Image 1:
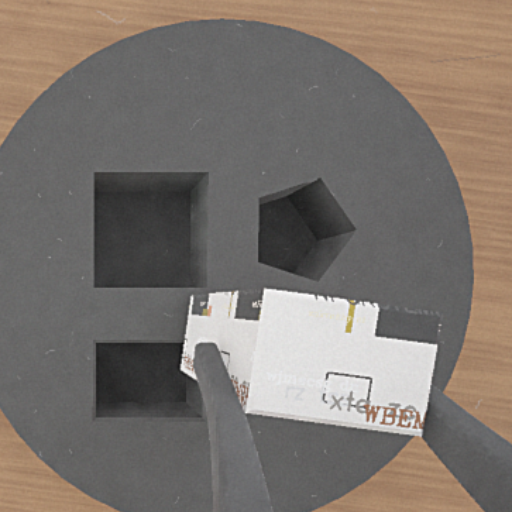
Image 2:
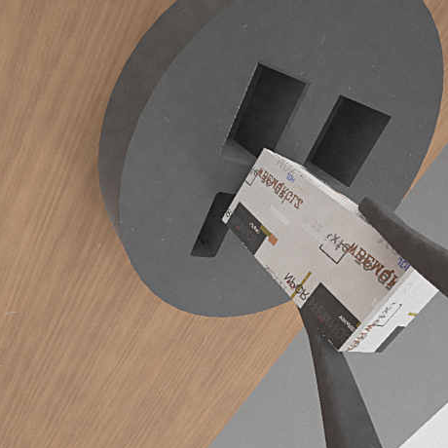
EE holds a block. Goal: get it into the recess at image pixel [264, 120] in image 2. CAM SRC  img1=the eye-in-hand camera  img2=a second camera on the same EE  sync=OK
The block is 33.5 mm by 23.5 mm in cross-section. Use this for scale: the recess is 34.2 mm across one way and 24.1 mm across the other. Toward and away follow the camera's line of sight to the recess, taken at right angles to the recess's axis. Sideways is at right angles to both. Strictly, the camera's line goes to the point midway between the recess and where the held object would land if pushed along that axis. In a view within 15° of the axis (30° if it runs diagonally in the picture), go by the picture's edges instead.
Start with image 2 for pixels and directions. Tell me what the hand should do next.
Roll the block 8° counterclockwise, as seen from its back end. Move the block 22 mm toward the top of the picture and 21 mm to the near side. Then push it straight in.
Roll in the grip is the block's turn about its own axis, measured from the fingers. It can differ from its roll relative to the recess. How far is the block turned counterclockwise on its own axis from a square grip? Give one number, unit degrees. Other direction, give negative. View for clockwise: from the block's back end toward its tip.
-8
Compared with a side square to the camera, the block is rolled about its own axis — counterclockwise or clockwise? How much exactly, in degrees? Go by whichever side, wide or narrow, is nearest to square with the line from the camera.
15° counterclockwise
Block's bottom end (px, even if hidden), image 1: (238, 339)
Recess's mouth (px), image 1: (149, 380)
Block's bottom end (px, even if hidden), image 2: (260, 191)
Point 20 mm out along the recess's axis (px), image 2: (295, 140)
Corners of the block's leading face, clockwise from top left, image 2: (263, 150), (297, 166), (258, 227), (223, 216)
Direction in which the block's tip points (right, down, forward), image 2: [-0.41, -0.57, 0.71]
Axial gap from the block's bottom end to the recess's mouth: 1 mm
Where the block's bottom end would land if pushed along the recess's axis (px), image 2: (259, 190)
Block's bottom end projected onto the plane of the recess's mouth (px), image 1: (237, 339)
